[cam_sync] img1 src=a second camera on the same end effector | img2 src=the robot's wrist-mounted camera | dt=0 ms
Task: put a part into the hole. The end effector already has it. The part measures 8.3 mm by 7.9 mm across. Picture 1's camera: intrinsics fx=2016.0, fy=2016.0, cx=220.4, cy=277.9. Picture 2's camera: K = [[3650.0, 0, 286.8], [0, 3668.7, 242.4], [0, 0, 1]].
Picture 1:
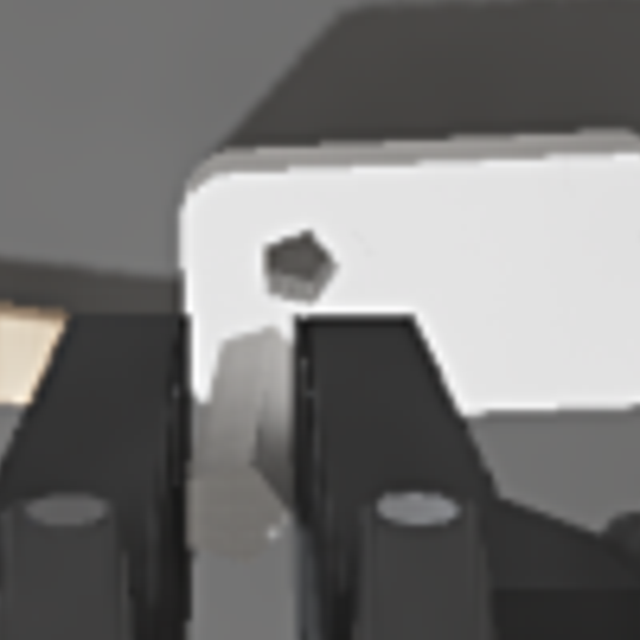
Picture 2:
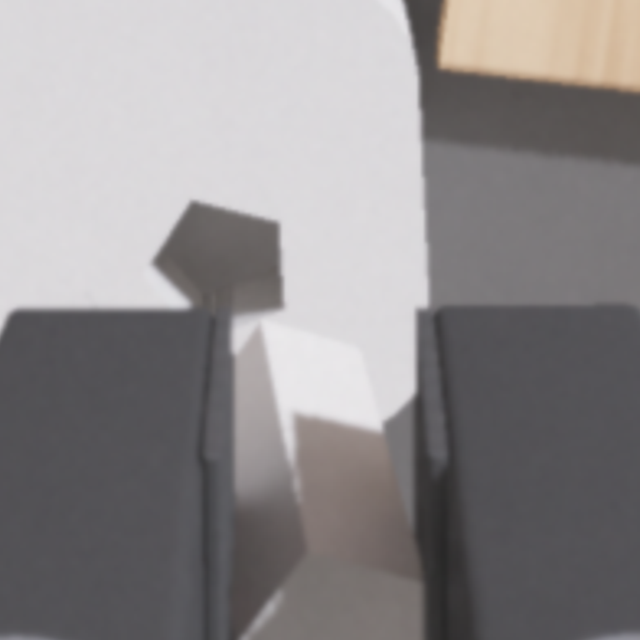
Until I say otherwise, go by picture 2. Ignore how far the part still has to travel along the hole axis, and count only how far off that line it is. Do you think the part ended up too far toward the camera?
Yes
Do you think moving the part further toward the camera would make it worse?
Yes
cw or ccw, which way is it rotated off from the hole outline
cw
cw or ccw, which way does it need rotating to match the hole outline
ccw
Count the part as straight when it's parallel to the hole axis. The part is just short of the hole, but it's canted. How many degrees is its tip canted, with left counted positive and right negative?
+3°
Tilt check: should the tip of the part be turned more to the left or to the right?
right
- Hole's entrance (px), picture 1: (298, 268)
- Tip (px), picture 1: (260, 367)
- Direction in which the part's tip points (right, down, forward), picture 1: [0.08, -0.28, 0.96]
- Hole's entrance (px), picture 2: (219, 269)
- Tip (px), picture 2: (289, 398)
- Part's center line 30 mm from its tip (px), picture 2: (333, 607)
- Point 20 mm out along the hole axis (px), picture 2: (218, 371)
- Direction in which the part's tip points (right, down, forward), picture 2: [-0.06, -0.25, 0.97]
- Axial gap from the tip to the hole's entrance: 29.2 mm
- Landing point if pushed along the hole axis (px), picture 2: (281, 246)
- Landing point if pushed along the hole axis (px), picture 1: (264, 281)
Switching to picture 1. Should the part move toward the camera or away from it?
toward
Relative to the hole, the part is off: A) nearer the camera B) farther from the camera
B
